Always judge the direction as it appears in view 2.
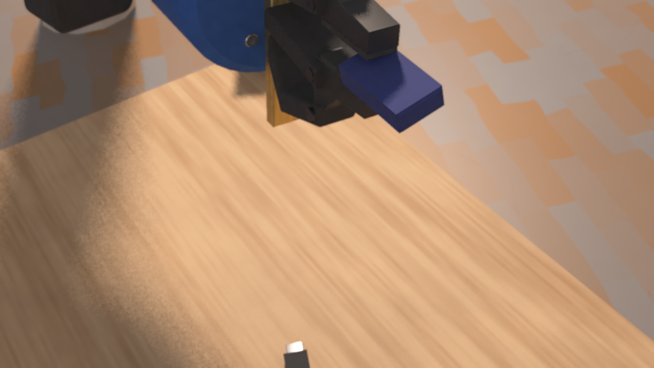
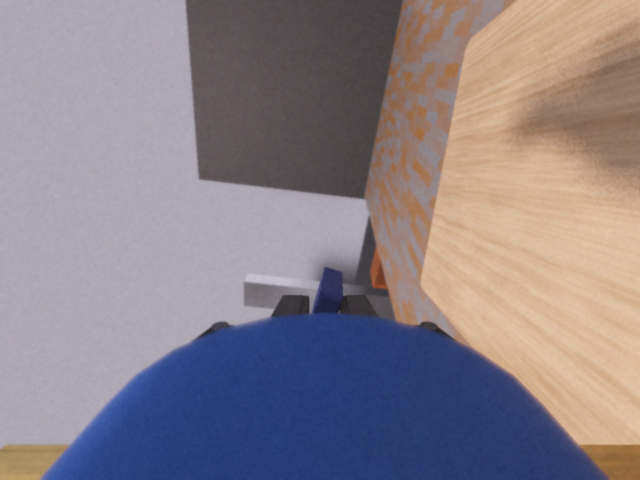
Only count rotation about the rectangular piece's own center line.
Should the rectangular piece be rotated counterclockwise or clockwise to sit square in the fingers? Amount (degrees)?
counterclockwise, 16 degrees
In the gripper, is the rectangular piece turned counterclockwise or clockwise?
clockwise
